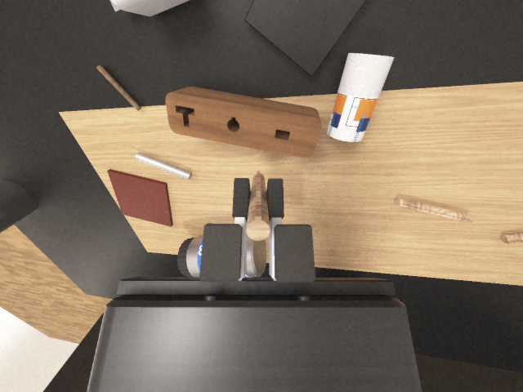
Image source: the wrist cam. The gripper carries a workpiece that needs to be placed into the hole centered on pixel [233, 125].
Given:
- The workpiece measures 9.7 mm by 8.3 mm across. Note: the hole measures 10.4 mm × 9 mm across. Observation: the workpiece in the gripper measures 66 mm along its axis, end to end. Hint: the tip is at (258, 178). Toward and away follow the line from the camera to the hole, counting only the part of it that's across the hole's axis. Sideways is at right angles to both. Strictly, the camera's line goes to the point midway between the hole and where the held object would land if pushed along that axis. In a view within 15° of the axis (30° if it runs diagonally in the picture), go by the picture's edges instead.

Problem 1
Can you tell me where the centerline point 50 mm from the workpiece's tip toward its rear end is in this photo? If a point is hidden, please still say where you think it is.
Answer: (258, 211)
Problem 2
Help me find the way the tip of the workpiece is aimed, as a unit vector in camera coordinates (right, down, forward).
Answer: [-0.01, -0.36, 0.93]
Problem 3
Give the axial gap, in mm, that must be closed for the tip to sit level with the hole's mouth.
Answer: 29.3 mm
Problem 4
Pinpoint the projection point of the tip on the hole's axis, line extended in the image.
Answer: (219, 140)
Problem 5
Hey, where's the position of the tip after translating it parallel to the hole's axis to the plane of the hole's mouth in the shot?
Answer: (265, 159)
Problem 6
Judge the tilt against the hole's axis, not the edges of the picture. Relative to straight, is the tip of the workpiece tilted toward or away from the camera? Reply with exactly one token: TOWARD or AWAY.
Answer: AWAY
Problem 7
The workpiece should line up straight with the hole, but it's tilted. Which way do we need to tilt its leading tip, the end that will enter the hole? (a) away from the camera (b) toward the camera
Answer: b
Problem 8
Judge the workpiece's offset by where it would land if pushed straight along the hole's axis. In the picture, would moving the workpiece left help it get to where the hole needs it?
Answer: Yes
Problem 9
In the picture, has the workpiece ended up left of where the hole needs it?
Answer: No
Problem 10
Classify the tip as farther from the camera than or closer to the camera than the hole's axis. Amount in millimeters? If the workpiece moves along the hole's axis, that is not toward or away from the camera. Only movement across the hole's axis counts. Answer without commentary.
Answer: Farther, 9.3 mm
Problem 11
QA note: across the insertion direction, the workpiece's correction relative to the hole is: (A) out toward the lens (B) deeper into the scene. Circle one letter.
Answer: A
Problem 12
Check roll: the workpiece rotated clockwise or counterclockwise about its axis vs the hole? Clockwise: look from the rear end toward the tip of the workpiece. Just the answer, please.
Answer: Counterclockwise
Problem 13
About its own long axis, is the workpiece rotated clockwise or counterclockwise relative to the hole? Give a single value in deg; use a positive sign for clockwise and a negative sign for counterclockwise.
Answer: -8
